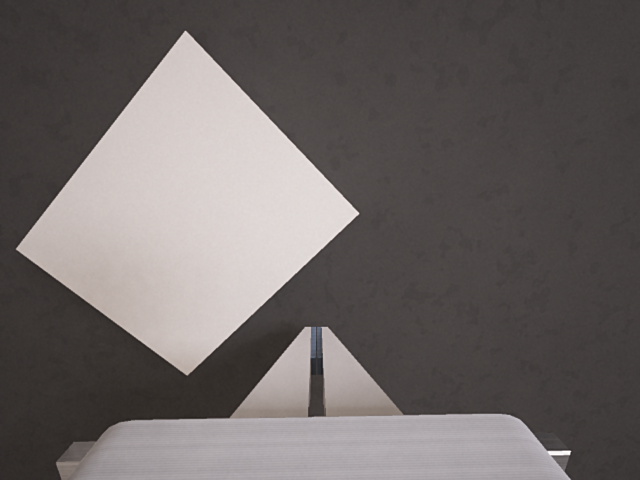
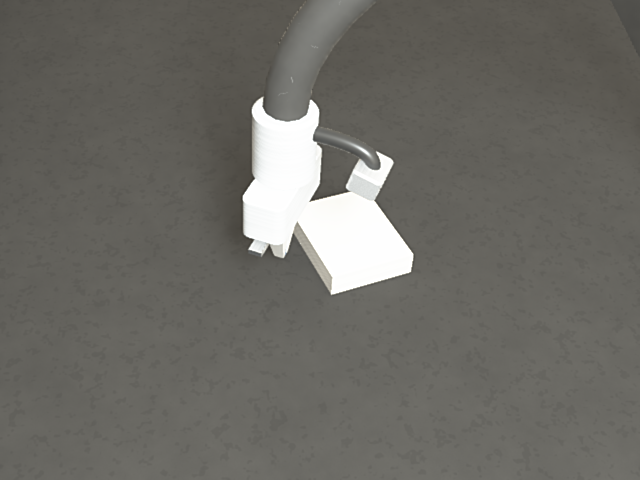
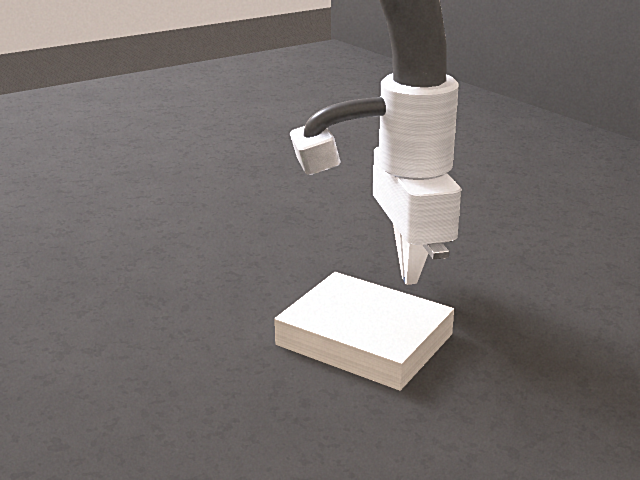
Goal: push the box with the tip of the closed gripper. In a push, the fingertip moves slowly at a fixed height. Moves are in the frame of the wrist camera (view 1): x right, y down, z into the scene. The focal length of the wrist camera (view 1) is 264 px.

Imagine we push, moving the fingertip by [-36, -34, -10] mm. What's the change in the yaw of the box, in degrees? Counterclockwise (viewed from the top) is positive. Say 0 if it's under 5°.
0

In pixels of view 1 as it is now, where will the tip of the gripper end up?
[235, 265]
